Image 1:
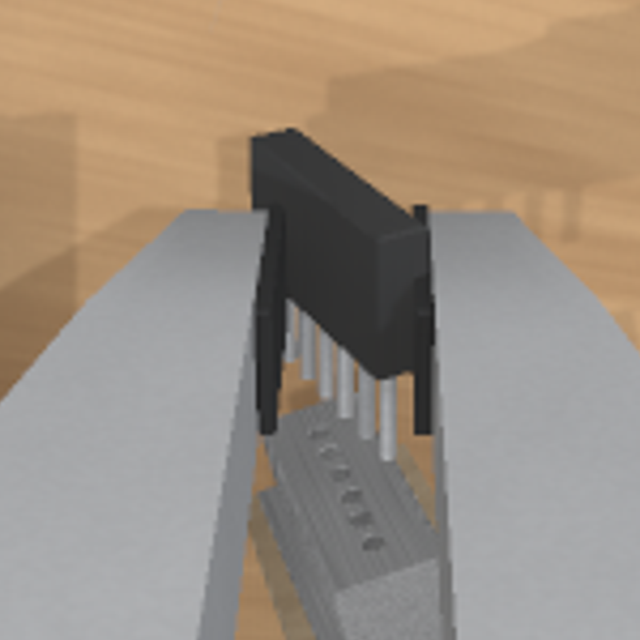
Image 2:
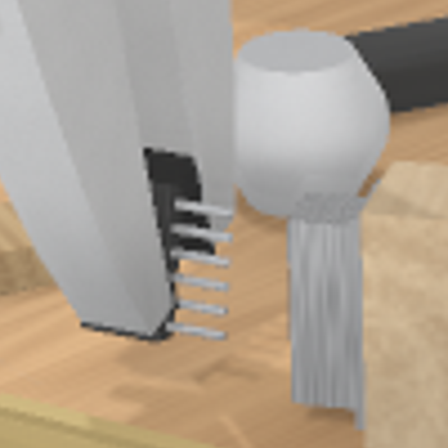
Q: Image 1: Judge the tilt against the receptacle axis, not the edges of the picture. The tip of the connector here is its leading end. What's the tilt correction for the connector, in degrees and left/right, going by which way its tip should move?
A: 11.8° right
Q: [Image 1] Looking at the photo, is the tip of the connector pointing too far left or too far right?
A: It's pointing too far left.
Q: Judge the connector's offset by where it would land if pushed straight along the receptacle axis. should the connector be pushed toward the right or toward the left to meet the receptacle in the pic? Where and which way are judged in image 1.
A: toward the left
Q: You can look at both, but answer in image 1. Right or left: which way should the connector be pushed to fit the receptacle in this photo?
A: It should be pushed to the left.
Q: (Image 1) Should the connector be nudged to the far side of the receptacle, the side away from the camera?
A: Yes
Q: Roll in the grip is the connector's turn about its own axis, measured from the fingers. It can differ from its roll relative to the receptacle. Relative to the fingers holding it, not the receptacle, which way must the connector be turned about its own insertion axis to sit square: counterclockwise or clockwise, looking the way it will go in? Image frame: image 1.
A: Clockwise
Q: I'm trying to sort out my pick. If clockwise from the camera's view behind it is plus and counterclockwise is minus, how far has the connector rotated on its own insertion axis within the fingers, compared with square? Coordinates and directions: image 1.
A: -29.7°
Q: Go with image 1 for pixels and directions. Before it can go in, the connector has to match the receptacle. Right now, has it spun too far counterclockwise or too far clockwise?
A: counterclockwise
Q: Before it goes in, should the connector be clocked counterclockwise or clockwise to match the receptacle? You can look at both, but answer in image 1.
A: clockwise
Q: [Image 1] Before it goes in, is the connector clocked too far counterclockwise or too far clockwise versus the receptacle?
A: counterclockwise
